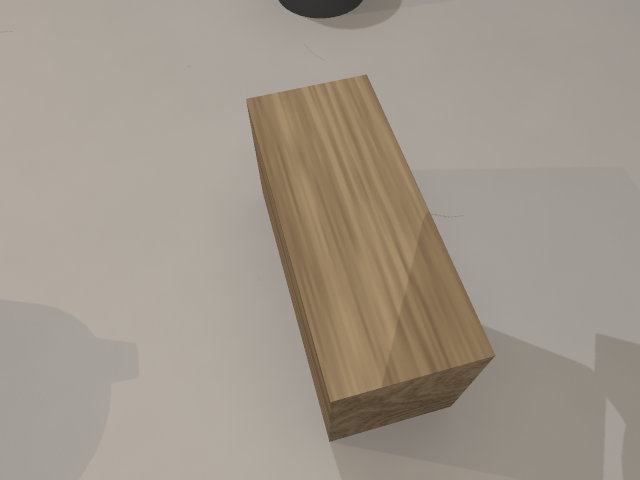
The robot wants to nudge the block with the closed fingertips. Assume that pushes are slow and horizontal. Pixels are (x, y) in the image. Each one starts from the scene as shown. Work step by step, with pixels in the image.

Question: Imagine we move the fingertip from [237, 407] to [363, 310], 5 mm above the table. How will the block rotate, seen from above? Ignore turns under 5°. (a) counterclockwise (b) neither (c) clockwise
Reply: Center of mass: [348, 252]
Looking along the push, its line passes 15 mm right of the center of mass.
Pushing on the right turns it counterclockwise.
Answer: a

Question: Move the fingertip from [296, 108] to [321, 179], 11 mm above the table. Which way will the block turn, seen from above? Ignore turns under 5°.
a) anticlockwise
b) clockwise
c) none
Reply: Center of mass: [348, 252]
Looking along the push, its line passes 3 mm left of the center of mass.
That leaves almost no lever to turn it.
Answer: c
